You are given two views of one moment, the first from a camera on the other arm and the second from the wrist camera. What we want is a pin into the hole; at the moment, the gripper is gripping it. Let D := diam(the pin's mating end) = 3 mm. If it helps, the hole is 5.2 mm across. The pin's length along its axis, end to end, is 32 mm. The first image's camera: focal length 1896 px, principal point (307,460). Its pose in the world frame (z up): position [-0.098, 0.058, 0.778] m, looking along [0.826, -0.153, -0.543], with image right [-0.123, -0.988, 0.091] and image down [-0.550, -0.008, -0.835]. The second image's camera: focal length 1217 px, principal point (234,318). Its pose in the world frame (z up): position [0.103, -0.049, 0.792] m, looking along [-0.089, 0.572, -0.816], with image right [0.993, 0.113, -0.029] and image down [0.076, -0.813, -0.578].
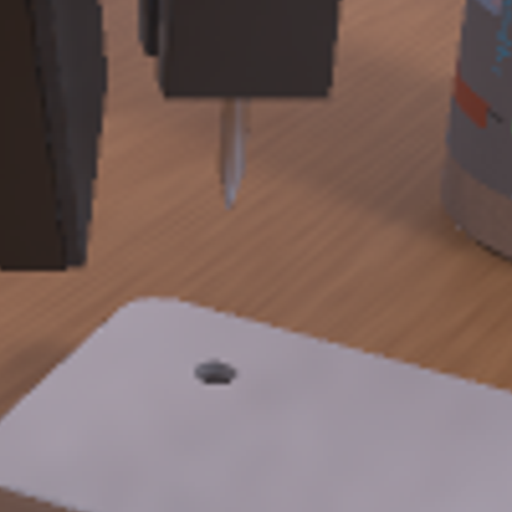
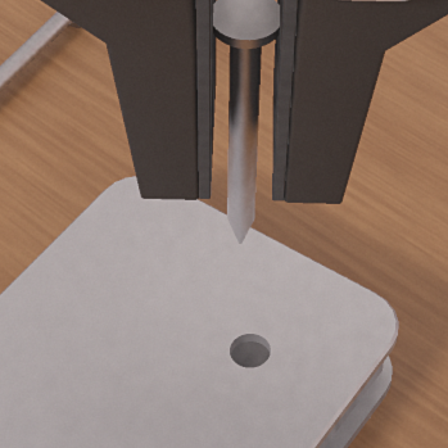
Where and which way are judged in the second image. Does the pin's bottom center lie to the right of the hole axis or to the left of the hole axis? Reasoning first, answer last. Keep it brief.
Bottom at (240,242), hole at (250,350)
Gap along the axis ≈ 21.6 mm
Pushed straight in, it lands at (244,350)
Its miss has a component of 5.6 px to the left
Scale that way ≈ 7.96 px/mm
Offset = 5.6 / 7.96 = 0.7 mm
Answer: Left
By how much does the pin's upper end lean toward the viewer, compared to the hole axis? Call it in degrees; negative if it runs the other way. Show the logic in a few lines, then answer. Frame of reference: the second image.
If it were straight, the pin would be seen about 39° from end-on
It's seen about 39° from end-on
Its upper end leans 39 - 39 = 0°
Answer: 0
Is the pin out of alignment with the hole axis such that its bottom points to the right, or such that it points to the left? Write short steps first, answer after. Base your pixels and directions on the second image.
Bottom at (240,242)
30 mm back along its center line: (245,35)
If it were straight, that would be at (232,35)
The difference has a component of 13.9 px to the right
At about 10.98 px/mm, that's 13.9 / 10.98 = 1.3 mm
Its upper end leans asin(1.3 / 30) = 2° that way, so its bottom points to the left
Answer: Left
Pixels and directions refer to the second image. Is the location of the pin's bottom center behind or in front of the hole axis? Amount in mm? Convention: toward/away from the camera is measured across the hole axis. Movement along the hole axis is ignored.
0.1 mm behind
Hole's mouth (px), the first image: (215,373)
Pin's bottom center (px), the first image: (228,208)
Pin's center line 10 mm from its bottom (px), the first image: (234,122)
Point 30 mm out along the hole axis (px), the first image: (233,134)
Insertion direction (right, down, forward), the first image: [-0.09, 0.83, 0.54]
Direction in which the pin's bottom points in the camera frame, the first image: [-0.08, 0.86, 0.51]
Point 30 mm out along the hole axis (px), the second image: (244,192)
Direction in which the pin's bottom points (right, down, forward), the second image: [-0.01, 0.58, 0.82]
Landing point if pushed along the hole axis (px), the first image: (216,376)
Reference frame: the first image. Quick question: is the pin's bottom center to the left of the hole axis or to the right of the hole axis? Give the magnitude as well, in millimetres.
0.1 mm right
